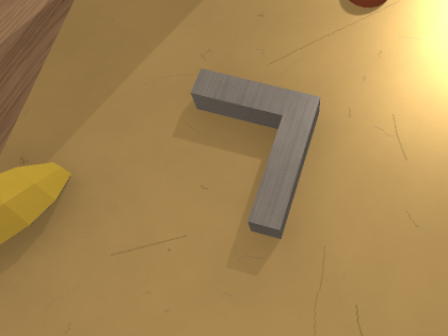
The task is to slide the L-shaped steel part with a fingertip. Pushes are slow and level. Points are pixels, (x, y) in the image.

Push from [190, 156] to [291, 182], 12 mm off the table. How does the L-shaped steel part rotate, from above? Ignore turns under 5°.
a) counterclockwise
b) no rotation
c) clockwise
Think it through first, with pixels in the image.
In the image, it goes mostly right.
The center of mass is at [268, 136].
The push's line passes below the center of mass.
Pushing right, below the center of mass, turns it counterclockwise.
Answer: a
